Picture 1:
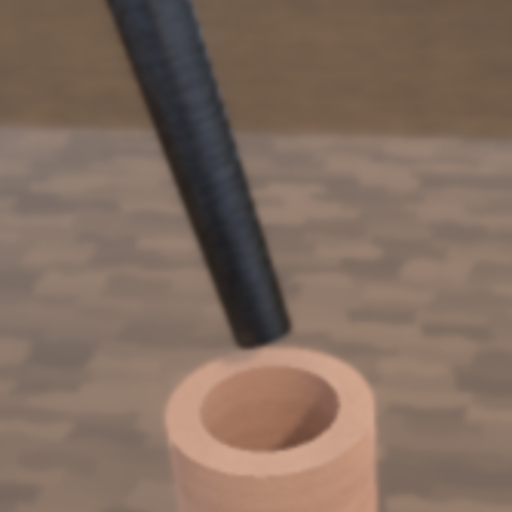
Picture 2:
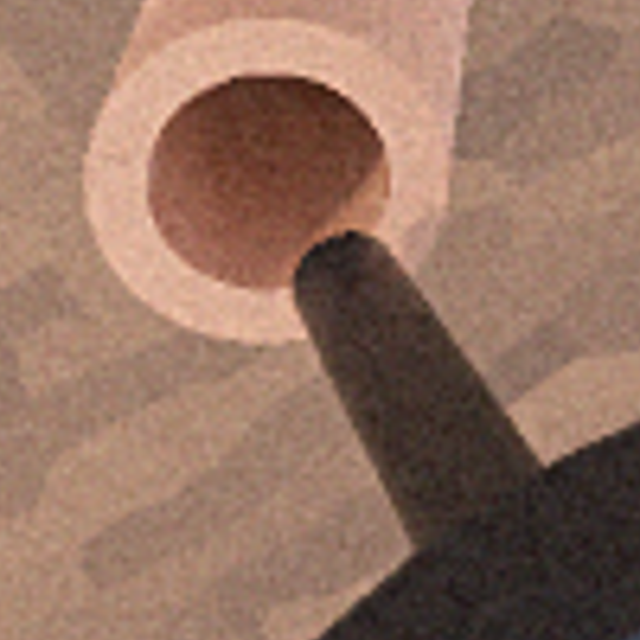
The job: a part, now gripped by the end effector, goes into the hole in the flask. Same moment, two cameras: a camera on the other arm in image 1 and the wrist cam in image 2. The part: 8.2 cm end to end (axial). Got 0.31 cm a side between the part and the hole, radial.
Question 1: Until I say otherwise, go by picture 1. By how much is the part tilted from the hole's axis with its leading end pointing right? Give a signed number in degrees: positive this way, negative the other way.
+13.1

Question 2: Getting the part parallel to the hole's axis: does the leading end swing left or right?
left

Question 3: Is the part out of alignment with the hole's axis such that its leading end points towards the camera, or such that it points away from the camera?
towards

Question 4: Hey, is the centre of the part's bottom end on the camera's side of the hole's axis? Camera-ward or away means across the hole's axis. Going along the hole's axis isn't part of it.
no

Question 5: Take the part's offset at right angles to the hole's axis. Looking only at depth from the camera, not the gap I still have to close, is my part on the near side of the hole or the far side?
It's on the far side.
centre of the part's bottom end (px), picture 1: (264, 335)
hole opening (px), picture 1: (269, 407)
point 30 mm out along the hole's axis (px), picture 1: (245, 125)
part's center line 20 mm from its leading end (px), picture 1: (200, 149)
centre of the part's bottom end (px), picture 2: (344, 281)
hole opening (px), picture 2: (268, 182)
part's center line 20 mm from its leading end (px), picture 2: (439, 439)
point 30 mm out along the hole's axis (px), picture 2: (203, 447)
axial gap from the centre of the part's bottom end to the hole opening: 4.3 mm
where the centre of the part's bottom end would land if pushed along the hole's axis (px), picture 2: (350, 247)
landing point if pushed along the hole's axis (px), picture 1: (267, 369)

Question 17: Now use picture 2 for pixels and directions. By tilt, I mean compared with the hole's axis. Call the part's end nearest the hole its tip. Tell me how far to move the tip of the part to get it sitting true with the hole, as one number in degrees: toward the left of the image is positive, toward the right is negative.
-17.5°

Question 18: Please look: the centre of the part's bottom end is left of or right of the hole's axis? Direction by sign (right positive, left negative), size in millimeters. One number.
+5.3

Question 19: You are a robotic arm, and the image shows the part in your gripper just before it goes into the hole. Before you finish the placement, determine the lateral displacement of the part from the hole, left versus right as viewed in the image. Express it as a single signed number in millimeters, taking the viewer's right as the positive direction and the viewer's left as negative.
+5.3 mm
